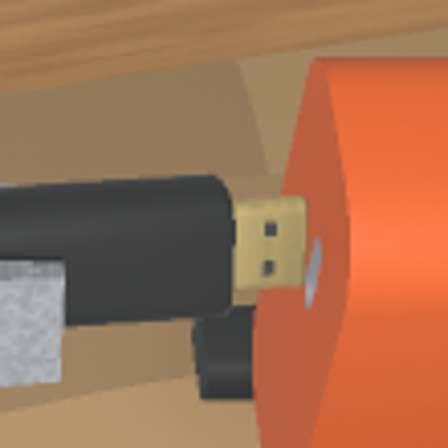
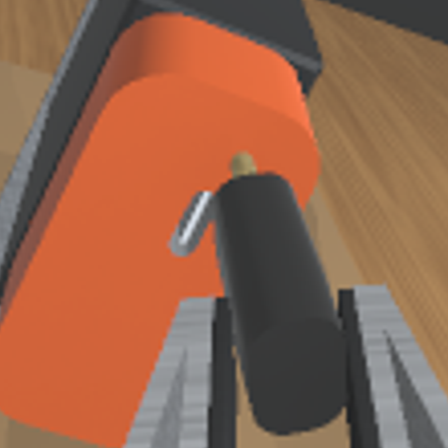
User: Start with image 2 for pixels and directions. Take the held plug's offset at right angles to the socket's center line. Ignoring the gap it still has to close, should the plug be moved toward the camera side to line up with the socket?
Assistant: No
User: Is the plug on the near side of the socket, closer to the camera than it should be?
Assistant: Yes
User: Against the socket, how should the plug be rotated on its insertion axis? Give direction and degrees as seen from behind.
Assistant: Clockwise 29°
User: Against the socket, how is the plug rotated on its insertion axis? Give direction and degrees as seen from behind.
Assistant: Anticlockwise 29°
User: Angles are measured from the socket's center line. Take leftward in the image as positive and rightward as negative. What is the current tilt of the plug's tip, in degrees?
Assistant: 5°
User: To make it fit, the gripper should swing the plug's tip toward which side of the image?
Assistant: Right
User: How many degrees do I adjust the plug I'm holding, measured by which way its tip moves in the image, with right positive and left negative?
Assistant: 5°
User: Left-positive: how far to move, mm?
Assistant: 5.7 mm
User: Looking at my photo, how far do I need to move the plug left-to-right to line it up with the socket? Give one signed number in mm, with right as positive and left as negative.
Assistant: -5.7 mm
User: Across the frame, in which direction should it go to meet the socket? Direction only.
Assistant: left
